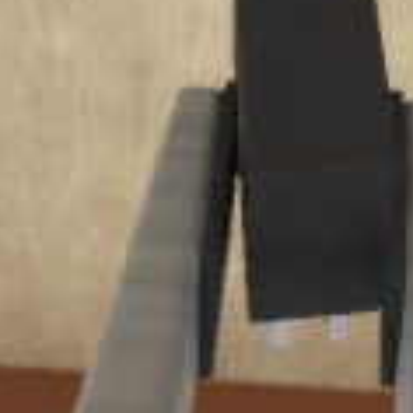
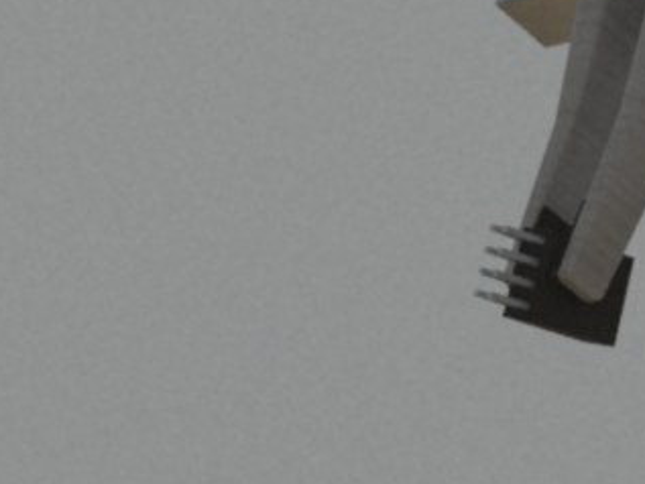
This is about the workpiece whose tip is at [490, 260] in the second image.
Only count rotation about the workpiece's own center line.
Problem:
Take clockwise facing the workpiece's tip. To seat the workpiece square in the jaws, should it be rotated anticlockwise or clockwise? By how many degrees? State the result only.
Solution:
8.7° anticlockwise
